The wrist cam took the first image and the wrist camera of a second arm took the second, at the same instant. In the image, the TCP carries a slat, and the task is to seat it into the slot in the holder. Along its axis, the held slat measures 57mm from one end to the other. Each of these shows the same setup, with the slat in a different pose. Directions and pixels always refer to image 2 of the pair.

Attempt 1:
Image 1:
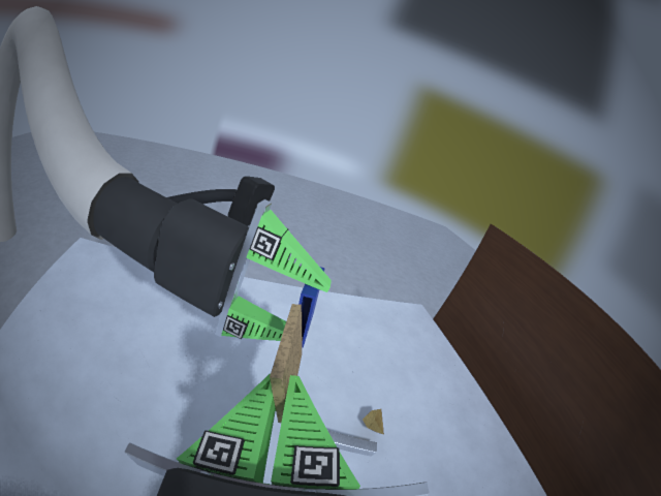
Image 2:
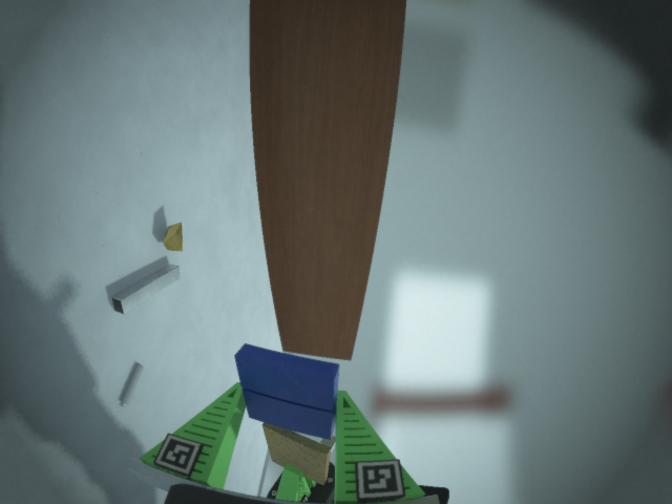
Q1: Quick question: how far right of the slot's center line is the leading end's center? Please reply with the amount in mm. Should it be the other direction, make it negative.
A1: 1
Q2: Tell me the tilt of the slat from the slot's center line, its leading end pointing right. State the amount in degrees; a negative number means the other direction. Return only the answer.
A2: 0.3
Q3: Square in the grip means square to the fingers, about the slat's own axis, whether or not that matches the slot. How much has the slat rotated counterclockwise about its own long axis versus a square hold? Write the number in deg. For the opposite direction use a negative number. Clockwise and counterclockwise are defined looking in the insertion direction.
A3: 0.1
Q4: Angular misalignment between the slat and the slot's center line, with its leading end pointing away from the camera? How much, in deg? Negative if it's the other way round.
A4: -4.4
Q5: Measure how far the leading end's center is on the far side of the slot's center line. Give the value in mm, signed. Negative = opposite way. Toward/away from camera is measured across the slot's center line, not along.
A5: -2
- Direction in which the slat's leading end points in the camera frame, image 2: [0.06, -0.93, -0.36]

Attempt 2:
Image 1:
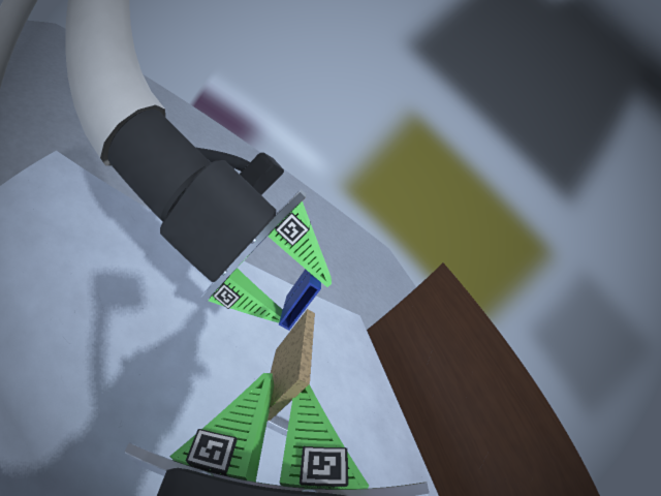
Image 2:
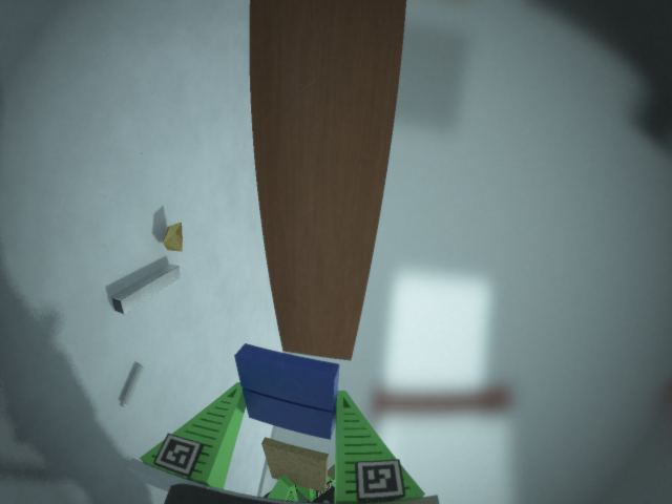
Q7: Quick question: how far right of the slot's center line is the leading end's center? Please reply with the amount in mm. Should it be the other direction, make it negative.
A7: 0
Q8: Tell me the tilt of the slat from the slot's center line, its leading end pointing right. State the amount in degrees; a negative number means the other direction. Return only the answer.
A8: -0.1
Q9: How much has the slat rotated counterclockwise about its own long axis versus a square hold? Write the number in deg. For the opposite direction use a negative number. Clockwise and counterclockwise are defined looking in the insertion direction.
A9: -31.4
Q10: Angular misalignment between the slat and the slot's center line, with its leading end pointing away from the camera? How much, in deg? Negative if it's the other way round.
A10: 0.0
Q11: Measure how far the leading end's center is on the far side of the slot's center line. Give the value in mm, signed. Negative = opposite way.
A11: 0
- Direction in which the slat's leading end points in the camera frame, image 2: [0.04, -0.96, -0.29]

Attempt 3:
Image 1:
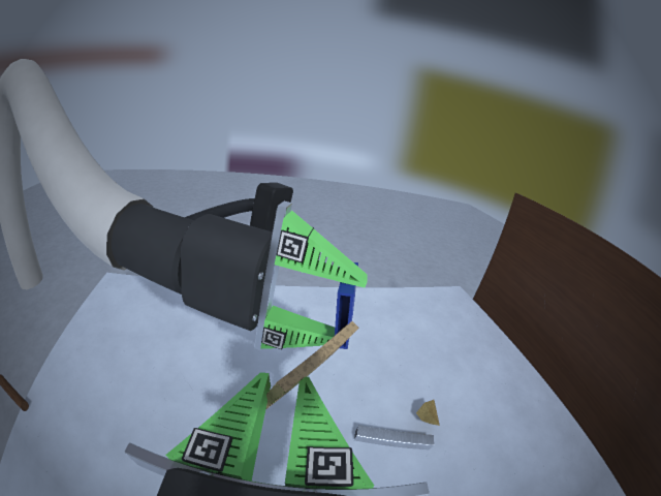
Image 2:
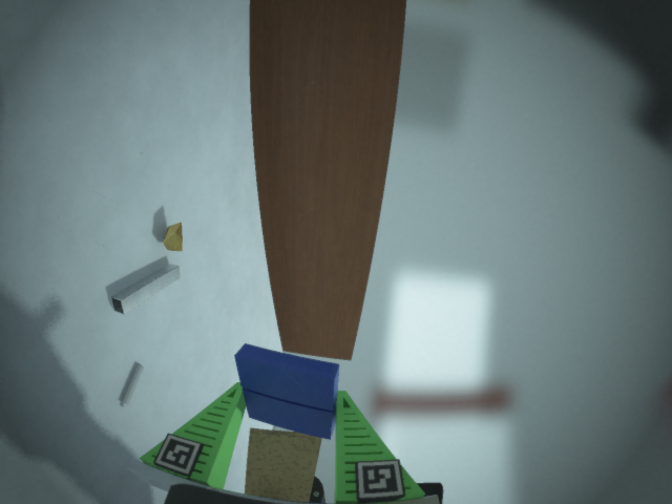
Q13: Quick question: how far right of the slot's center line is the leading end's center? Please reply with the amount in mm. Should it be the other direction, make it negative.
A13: -3
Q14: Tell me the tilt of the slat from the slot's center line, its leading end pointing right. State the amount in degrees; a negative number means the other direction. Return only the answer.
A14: 13.1
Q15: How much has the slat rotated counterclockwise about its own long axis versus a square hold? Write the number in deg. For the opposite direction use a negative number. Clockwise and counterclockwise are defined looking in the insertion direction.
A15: -27.0
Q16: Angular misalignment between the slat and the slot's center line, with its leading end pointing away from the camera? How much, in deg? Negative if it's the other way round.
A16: 25.8
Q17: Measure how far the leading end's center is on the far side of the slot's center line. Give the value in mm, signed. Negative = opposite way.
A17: 2
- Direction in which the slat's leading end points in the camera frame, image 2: [0.16, -0.97, 0.19]

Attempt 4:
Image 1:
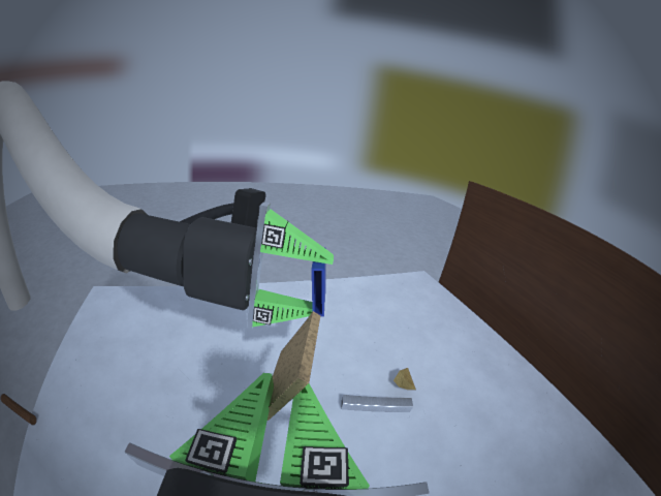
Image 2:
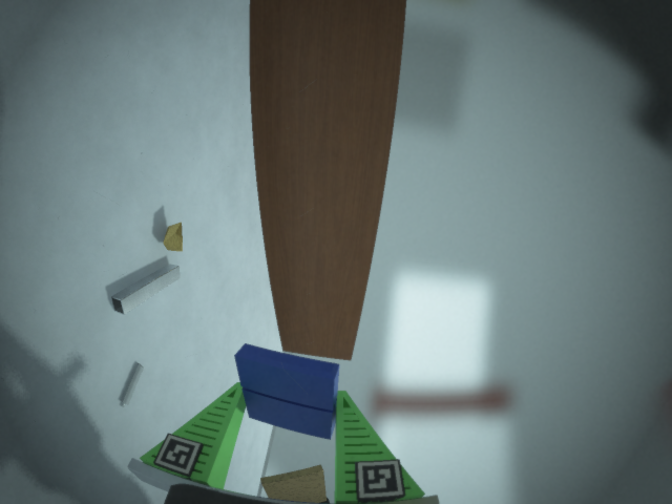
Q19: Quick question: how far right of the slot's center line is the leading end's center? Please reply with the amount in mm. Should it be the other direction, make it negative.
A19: -4
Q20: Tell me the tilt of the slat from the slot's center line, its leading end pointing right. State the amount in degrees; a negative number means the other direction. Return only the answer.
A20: -2.5
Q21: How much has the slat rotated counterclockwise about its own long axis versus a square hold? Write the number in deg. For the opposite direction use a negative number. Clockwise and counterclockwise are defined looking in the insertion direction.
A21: -31.7
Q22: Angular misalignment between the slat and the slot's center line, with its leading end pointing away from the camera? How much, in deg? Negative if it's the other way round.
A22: 3.8
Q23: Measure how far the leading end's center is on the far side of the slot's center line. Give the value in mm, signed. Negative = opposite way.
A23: -8
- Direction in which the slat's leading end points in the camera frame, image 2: [-0.02, -0.97, -0.24]

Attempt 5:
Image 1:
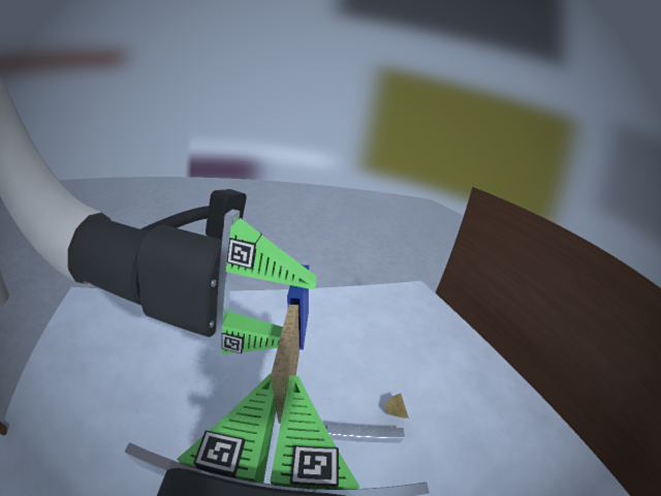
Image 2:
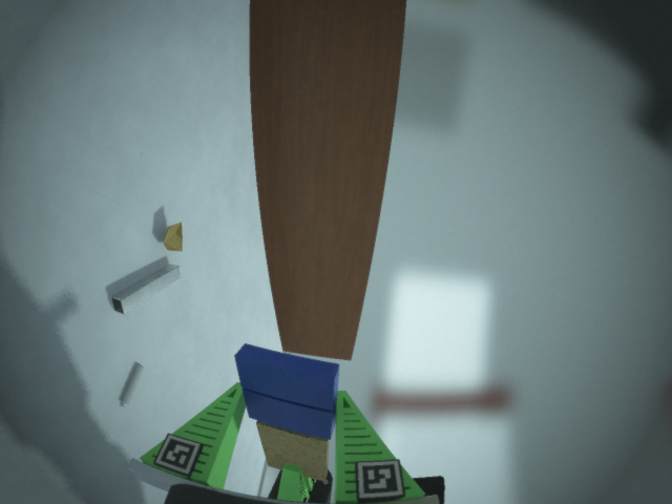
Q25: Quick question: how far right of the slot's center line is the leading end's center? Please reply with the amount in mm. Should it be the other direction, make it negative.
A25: 0
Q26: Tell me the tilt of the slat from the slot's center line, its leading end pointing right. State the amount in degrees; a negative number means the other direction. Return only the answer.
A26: 0.0
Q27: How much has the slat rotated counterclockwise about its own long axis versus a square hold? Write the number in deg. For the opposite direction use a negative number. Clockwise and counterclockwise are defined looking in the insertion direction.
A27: 0.0
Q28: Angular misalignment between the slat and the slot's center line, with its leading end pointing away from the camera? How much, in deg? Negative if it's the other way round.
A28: 0.0
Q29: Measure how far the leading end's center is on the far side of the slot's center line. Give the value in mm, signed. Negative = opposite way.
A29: 0
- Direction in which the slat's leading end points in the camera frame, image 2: [0.04, -0.96, -0.29]

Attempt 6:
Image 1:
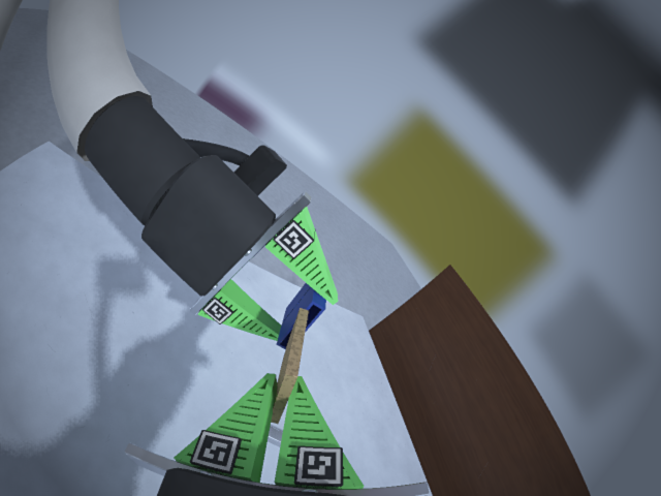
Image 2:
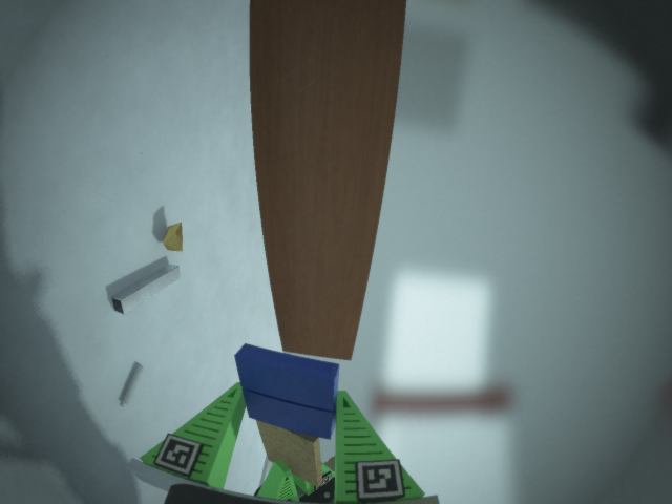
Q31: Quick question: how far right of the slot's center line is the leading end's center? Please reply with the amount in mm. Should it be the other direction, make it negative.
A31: -4
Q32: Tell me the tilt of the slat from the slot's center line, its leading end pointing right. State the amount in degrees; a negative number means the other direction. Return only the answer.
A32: -1.9
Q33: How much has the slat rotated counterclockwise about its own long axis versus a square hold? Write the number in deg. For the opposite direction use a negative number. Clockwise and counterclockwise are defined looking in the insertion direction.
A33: -16.1
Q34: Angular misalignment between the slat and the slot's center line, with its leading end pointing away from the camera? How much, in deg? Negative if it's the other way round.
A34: 3.3
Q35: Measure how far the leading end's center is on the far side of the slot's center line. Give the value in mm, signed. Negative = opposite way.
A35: 2
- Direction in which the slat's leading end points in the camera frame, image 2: [-0.01, -0.97, -0.24]
